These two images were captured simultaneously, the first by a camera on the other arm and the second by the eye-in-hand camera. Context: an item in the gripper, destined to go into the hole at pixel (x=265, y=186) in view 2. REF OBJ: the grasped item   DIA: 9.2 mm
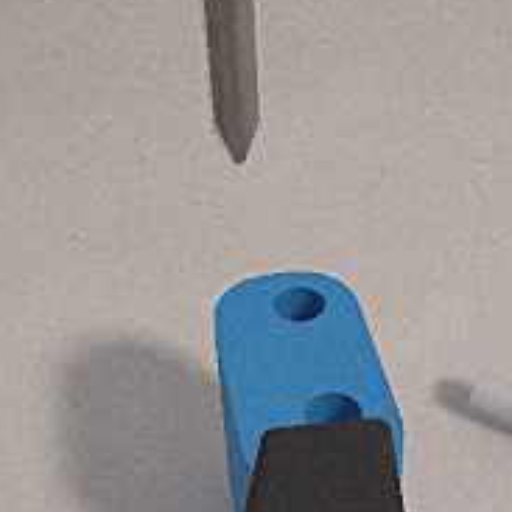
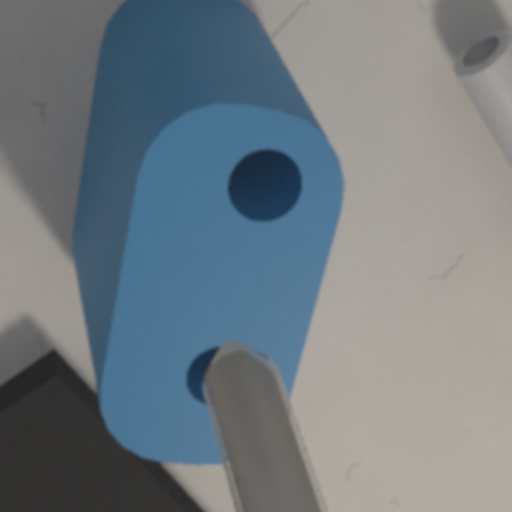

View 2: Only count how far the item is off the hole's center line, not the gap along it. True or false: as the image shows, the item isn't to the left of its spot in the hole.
False
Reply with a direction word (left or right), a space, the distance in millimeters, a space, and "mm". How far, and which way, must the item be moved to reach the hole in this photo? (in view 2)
right 12 mm
